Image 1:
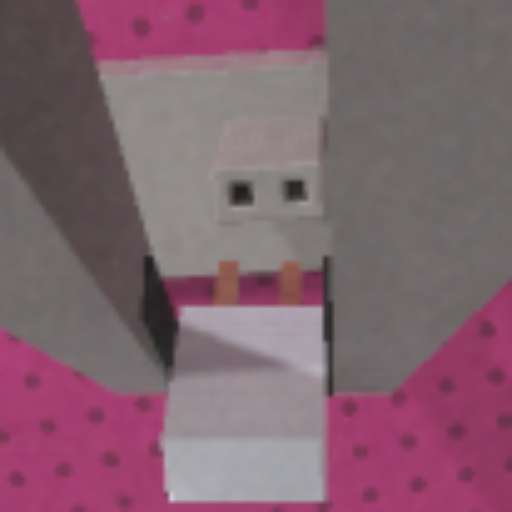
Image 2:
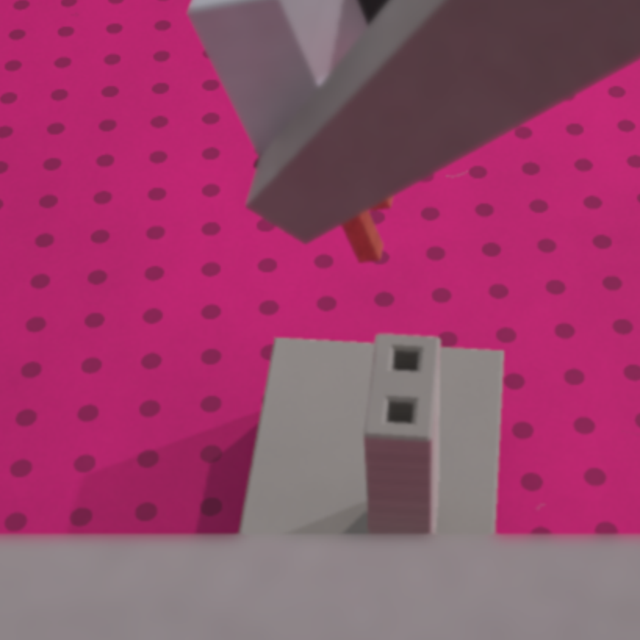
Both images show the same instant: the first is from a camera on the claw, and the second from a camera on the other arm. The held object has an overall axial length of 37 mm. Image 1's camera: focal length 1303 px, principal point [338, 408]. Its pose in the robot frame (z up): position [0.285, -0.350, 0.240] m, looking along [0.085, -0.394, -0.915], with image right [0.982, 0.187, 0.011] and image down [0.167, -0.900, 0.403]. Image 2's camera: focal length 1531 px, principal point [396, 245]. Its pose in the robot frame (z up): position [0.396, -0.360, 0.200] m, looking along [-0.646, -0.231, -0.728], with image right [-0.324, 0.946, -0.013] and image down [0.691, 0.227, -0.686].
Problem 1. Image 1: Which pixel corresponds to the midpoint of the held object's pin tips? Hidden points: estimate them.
[260, 268]
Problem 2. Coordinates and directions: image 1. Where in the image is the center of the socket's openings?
[268, 193]
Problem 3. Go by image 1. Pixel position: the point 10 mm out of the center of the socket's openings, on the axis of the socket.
[265, 212]
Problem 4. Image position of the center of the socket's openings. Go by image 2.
[402, 383]
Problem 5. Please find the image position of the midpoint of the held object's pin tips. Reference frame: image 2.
[376, 227]
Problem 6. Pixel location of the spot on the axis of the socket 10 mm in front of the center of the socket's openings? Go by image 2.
[401, 331]
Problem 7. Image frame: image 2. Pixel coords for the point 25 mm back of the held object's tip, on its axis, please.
[297, 50]
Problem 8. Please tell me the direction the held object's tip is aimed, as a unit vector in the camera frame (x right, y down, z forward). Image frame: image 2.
[0.31, 0.69, 0.66]
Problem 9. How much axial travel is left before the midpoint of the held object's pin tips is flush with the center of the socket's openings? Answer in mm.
27.1 mm
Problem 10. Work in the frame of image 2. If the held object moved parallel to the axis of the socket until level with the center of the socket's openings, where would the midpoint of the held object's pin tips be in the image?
[381, 381]
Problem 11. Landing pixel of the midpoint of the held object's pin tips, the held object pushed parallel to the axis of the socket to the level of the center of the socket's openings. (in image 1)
[268, 211]
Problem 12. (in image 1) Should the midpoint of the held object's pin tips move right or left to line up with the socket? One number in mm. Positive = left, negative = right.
0.4
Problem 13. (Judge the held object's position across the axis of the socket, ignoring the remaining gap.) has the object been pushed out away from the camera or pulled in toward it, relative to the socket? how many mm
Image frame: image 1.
pushed out away from the camera, 2.6 mm
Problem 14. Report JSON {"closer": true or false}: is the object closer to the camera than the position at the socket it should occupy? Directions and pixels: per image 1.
{"closer": false}
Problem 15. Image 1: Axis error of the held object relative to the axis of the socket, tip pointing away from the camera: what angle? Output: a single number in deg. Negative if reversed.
-17
